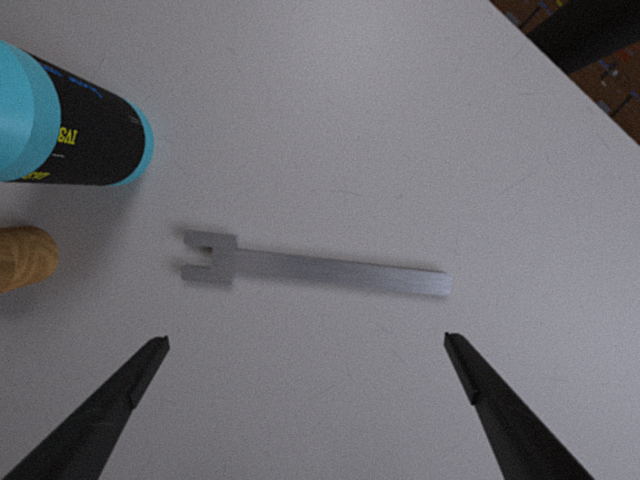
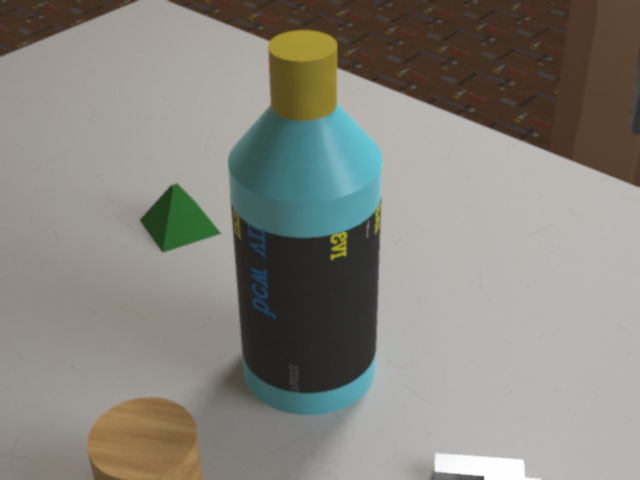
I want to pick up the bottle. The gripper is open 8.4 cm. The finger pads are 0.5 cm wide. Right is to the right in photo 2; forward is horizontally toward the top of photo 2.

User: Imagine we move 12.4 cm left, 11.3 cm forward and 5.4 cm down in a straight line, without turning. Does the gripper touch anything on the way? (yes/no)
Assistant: yes
